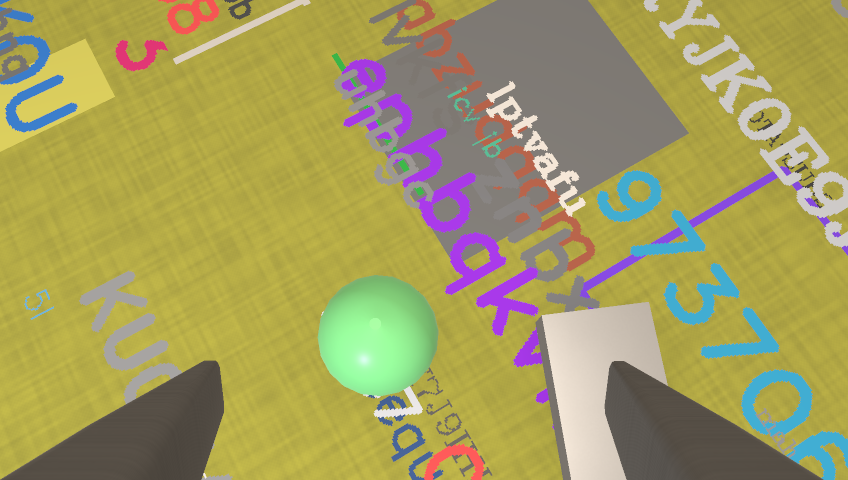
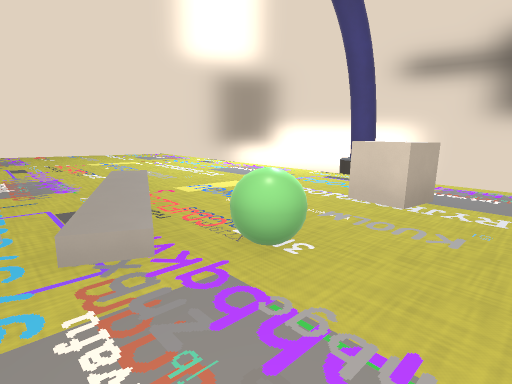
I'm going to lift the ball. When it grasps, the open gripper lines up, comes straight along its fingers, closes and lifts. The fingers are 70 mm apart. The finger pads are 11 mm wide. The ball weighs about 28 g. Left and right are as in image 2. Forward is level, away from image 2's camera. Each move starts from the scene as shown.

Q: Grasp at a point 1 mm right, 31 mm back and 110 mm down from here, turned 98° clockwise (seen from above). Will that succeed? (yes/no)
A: no

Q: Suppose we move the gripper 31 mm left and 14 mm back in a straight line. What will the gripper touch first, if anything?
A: Nothing

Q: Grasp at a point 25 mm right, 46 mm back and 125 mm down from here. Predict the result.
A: It slips out of the fingers as they lift.

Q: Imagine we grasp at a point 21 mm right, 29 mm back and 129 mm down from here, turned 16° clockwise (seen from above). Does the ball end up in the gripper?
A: Yes.

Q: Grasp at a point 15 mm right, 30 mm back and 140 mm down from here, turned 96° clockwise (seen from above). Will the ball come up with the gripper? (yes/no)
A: yes

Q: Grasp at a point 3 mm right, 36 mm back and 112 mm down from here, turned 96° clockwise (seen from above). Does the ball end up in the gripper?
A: No

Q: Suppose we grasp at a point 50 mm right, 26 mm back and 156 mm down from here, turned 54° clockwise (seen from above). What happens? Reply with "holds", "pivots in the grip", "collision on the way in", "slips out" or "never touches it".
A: collision on the way in

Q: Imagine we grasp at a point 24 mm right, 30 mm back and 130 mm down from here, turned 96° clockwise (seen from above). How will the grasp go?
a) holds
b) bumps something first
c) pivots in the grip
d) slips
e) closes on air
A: a

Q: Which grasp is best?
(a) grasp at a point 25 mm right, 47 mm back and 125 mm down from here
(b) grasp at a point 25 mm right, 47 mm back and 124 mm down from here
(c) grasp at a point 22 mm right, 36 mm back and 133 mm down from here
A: (c)

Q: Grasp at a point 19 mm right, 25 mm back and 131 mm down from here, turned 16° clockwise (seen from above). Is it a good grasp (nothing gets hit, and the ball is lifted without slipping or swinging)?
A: Yes.

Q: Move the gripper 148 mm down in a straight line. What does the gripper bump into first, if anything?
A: Nothing
